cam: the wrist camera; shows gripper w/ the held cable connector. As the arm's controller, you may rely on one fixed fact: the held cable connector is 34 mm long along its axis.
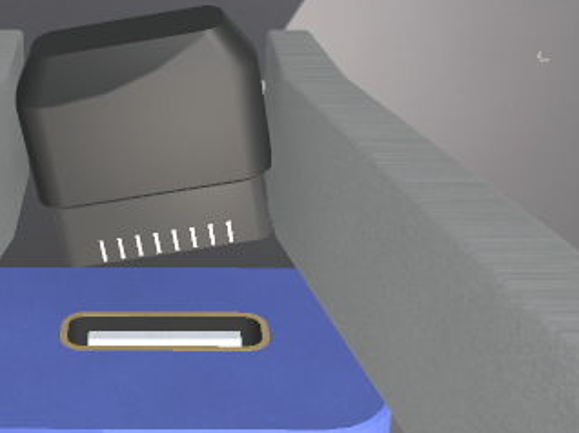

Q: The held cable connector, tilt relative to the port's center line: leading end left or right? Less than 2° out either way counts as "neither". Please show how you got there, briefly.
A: Leading end at (168, 240)
30 mm back along its center line: (132, 57)
If it were straight, that would be at (170, 50)
The difference has a component of 37.6 px left
At about 7.21 px/mm, that's 37.6 / 7.21 = 5.2 mm
Its tail end leans asin(5.2 / 30) = 10° that way, so its leading end points right
So: Right
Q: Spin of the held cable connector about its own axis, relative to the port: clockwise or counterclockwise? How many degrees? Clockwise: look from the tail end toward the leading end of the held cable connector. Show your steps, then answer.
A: Across its leading end, its midline runs from (66, 255) to (271, 224)
Matched to the port, that would run from (66, 255) to (271, 224)
So it's rolled about 0°
So: 0°
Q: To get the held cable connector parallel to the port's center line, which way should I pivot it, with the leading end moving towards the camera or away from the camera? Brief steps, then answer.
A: If it were straight, the held cable connector would be seen about 60° from end-on
It's seen about 57° from end-on
Its tail end leans 60 - 57 = 3° towards the camera, so its leading end points away from the camera
So: Towards
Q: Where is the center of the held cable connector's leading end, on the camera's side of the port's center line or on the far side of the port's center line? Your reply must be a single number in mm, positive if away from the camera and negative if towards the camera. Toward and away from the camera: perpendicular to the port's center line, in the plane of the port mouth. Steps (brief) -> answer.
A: Leading end at (168, 240), port at (164, 330)
Gap along the axis ≈ 21.0 mm
Pushed straight in, it lands at (167, 358)
Its miss has a component of 27.6 px towards the camera
Scale that way ≈ 3.83 px/mm
Offset = 27.6 / 3.83 = 7.2 mm
So: -7.2
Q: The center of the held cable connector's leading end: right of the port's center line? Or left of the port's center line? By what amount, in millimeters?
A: 0.5 mm right
